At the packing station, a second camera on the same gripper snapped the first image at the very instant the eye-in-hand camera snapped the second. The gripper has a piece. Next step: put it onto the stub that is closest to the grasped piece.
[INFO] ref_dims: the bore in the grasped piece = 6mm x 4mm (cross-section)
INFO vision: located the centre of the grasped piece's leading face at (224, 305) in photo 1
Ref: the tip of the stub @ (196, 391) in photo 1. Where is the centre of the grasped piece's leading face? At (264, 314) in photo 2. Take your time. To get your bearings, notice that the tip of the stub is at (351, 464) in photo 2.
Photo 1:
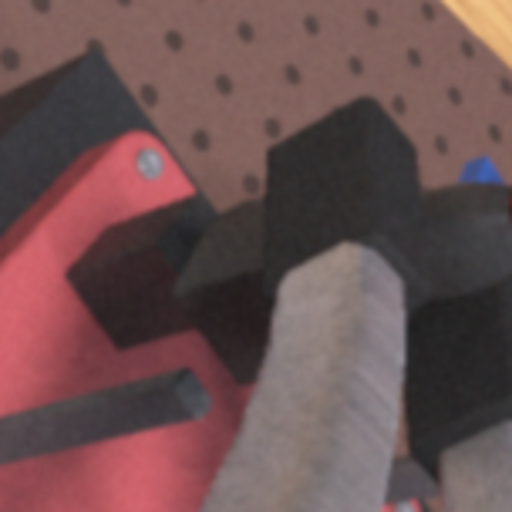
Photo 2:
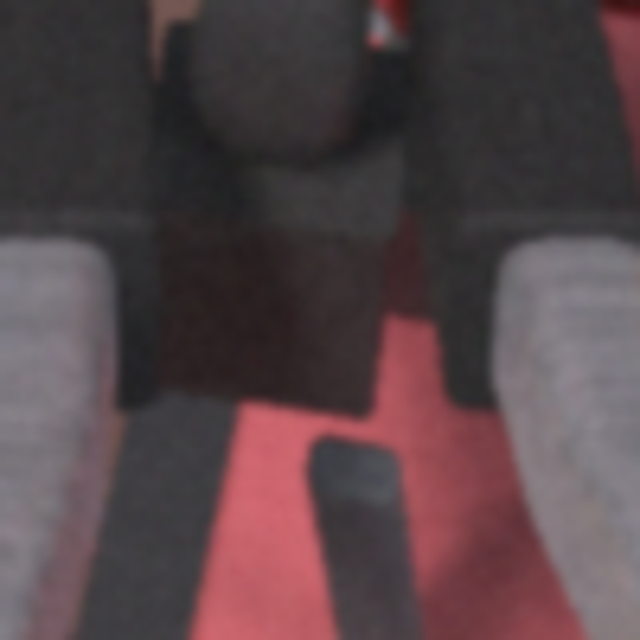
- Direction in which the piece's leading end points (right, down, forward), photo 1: [-0.76, 0.37, 0.53]
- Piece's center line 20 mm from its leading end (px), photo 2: (276, 131)
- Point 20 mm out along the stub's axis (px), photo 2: (330, 332)
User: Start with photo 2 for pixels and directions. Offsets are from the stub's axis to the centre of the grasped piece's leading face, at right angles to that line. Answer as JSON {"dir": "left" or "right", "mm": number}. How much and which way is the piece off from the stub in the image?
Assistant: {"dir": "left", "mm": 3.4}
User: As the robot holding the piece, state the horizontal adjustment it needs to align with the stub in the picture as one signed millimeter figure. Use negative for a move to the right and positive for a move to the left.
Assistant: -3.4 mm
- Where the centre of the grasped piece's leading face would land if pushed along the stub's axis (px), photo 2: (271, 349)
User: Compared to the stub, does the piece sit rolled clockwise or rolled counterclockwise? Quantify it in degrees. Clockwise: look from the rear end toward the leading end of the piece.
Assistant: 5.7 degrees counterclockwise
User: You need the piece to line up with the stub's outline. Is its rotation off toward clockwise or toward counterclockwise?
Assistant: It's off toward counterclockwise.
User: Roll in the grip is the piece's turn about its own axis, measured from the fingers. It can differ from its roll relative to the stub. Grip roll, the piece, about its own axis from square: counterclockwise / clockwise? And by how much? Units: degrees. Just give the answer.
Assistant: 9.3 degrees clockwise
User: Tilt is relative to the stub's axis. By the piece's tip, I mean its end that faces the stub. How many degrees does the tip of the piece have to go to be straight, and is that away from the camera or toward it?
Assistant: 5.6°, away from the camera
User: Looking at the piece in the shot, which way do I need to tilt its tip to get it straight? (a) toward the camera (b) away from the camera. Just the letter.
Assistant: b
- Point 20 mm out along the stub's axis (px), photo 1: (323, 360)
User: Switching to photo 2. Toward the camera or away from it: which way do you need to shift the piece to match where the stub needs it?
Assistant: Toward
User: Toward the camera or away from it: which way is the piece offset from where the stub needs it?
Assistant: Away
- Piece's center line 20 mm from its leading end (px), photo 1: (371, 263)
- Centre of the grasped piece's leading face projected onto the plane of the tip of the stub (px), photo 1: (192, 314)
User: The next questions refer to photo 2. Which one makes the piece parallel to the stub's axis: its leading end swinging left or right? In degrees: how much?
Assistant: 7.4 degrees right
